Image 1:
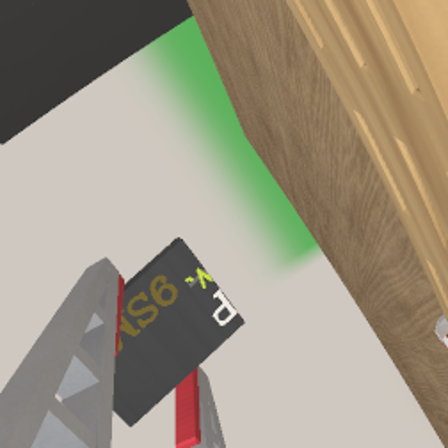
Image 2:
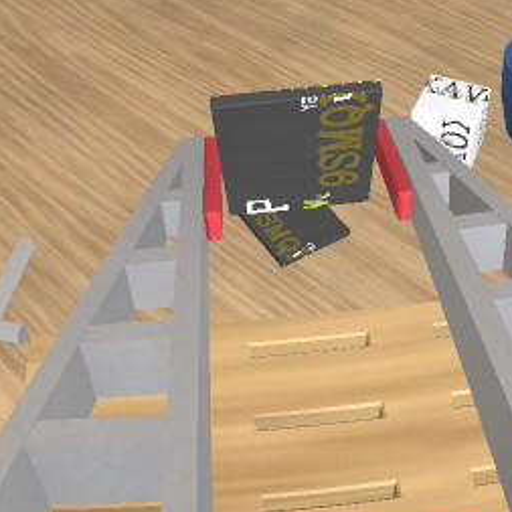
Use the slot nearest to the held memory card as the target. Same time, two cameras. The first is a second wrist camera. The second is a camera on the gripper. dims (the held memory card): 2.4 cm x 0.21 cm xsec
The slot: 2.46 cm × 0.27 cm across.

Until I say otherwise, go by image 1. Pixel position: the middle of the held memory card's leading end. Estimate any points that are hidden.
[213, 280]
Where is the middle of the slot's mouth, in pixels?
[384, 165]
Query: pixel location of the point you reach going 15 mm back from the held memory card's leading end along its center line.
[157, 331]
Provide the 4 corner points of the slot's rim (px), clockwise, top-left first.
[355, 112], [361, 116], [409, 215], [403, 209]
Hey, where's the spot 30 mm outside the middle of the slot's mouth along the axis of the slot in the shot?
[257, 247]
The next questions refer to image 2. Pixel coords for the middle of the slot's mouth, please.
[309, 344]
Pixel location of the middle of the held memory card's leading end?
[298, 203]
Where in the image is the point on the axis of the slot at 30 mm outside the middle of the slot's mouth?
[307, 248]
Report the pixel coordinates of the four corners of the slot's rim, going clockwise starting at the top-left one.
[249, 345], [366, 333], [368, 343], [250, 355]
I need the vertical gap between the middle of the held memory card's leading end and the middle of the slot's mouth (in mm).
40.9
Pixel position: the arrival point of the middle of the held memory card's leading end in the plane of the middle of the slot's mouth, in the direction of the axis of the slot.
[302, 343]
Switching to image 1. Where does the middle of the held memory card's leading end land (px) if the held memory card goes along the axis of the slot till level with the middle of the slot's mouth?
[385, 169]
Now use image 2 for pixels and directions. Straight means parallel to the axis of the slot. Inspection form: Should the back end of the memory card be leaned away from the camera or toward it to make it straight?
The back end should be leaned 17° away from the camera.
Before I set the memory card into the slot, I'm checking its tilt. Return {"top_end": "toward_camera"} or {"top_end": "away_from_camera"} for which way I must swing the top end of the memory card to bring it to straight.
{"top_end": "away_from_camera"}
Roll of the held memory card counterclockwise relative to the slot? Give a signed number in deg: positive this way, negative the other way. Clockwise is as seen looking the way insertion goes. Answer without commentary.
0
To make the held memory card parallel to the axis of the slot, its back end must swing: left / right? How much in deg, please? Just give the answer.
0°
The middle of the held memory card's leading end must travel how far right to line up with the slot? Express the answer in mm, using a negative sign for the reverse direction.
1.5
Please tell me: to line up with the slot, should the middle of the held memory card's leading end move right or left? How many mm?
1.5 mm right
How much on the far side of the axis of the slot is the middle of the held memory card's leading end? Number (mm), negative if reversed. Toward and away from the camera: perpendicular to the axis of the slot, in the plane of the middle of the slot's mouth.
0.4
